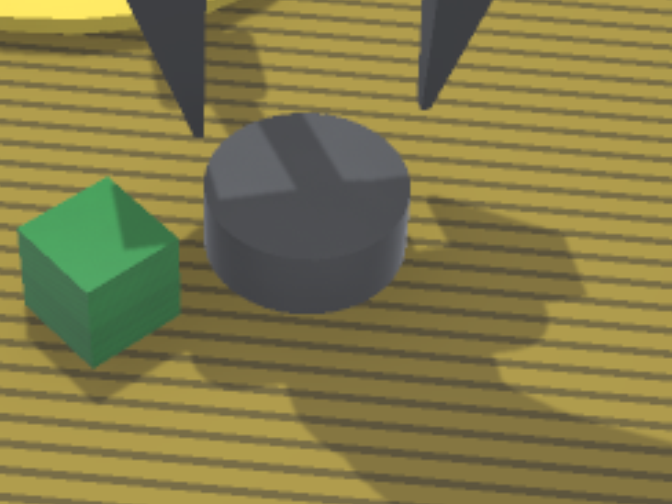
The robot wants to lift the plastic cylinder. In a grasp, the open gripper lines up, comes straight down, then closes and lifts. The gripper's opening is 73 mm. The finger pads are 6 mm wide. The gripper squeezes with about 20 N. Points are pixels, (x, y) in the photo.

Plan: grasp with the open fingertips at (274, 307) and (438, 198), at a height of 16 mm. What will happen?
It slips out as the fingers close.
